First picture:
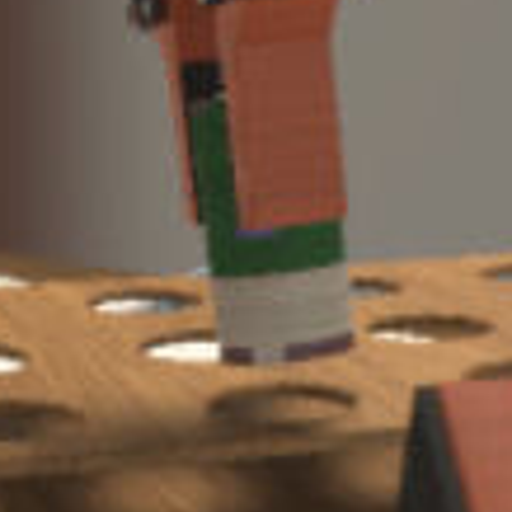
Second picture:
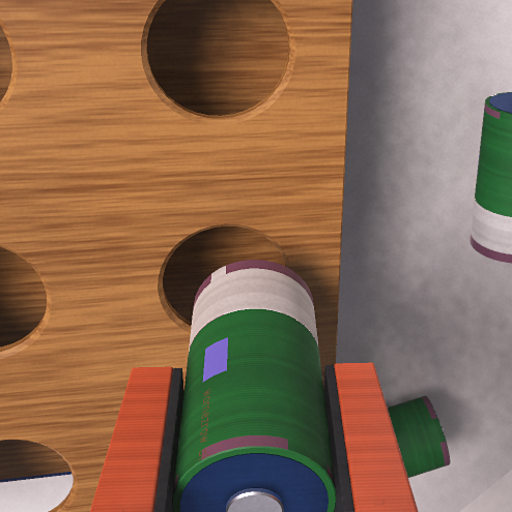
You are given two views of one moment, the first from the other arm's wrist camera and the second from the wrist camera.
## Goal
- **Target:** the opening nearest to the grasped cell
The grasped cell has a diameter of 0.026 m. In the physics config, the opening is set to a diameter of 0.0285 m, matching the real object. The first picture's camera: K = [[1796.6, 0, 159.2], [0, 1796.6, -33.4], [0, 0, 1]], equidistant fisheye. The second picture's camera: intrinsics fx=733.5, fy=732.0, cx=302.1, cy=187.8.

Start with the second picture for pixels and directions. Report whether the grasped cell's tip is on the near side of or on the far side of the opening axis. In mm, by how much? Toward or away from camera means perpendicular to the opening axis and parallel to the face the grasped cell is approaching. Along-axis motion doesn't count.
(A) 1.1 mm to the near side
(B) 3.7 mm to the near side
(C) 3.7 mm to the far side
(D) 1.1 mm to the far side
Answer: D
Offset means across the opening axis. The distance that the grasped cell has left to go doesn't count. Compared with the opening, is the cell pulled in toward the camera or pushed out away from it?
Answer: Pushed out
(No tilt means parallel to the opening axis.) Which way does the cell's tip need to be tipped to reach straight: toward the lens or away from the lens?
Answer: Away from the lens, by 4°.
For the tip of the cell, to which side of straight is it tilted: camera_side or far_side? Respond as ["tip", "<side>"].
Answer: ["tip", "camera_side"]
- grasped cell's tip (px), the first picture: (287, 354)
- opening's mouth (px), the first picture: (281, 400)
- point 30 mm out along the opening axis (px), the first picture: (281, 246)
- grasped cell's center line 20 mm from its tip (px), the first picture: (275, 250)
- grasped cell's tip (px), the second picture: (254, 307)
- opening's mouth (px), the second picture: (226, 283)
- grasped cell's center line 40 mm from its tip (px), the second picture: (254, 455)
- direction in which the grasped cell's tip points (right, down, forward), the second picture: [-0.06, -0.48, 0.87]
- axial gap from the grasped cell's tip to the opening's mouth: 10.1 mm
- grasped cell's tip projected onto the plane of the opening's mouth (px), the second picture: (248, 283)
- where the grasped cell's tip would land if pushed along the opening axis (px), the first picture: (287, 406)
